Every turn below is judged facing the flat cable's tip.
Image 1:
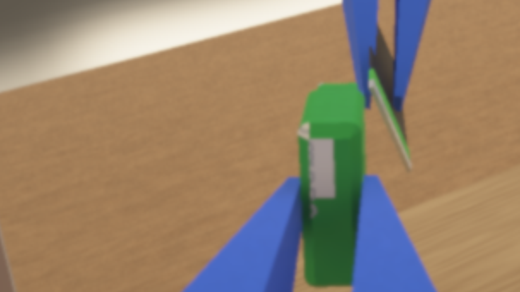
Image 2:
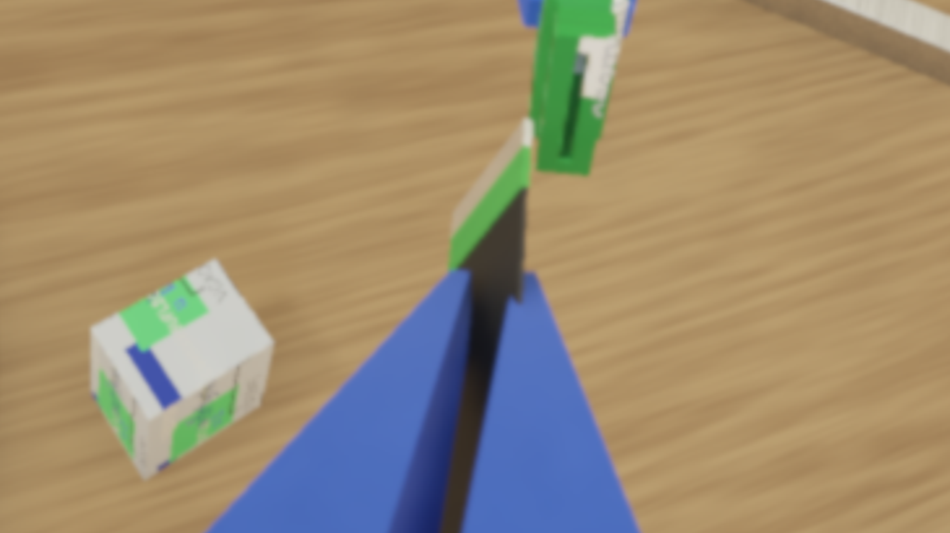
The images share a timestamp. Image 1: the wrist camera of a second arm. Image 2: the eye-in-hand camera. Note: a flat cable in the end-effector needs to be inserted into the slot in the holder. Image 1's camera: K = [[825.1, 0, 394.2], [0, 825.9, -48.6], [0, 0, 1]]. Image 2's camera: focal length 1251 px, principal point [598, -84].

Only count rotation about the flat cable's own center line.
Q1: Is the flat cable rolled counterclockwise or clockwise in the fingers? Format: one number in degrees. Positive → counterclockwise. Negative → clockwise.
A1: +27.8
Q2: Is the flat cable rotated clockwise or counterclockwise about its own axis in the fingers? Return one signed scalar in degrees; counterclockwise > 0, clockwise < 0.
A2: +27.8
